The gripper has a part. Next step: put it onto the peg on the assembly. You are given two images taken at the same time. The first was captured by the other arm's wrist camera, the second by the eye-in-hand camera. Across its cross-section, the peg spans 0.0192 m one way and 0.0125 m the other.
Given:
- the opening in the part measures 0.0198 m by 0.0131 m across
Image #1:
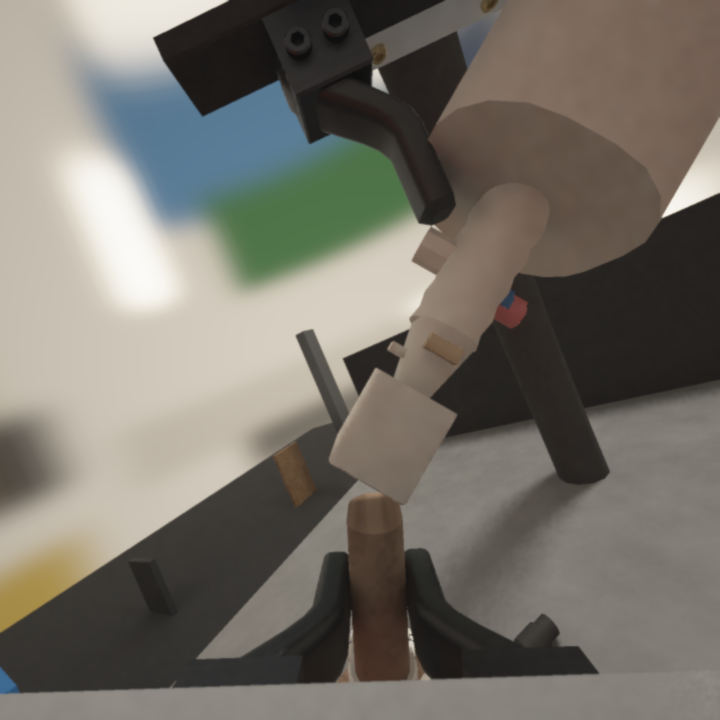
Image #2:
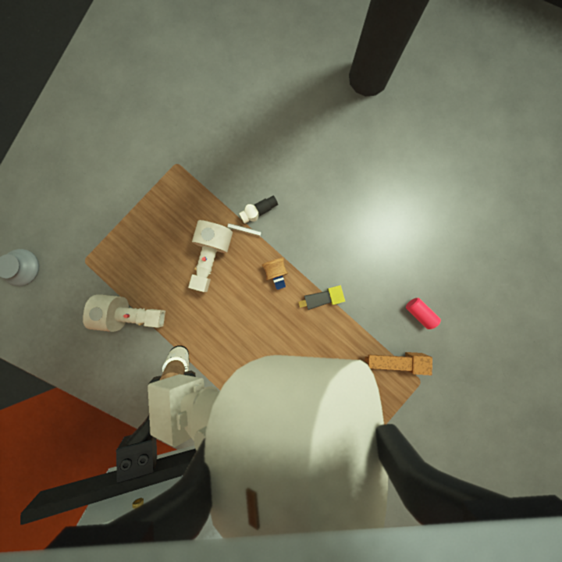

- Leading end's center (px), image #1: (366, 464)
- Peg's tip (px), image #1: (374, 510)
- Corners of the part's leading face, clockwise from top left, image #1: (337, 433), (393, 466), (406, 508), (327, 462)
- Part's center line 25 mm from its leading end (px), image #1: (421, 369)
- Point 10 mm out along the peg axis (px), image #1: (371, 468)
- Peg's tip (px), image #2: (171, 390)
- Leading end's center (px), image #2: (166, 403)
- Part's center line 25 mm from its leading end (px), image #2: (195, 412)
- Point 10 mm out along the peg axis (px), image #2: (169, 397)
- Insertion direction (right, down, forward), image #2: [-0.34, 0.09, 0.94]
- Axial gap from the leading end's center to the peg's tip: 11.6 mm
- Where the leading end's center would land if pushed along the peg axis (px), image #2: (168, 394)
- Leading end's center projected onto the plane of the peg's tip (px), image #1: (368, 515)
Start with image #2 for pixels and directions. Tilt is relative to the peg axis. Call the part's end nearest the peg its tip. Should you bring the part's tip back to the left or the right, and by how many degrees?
The right, 31°
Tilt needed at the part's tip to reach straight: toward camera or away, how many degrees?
Toward, 13°
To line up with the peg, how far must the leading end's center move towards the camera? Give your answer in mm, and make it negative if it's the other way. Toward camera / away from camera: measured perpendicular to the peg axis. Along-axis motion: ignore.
2.3
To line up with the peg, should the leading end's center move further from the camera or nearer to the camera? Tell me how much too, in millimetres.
2.3 mm nearer
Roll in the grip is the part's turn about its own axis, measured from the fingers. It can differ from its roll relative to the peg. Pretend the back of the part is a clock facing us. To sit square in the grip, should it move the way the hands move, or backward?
It should move the way the hands move, 2°.
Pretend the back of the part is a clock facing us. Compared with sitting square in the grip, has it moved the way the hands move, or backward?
It has moved backward, 2°.
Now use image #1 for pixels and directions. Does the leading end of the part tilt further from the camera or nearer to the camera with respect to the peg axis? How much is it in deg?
2 degrees nearer
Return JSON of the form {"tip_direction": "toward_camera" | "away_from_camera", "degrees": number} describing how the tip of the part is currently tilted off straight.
{"tip_direction": "toward_camera", "degrees": 2}
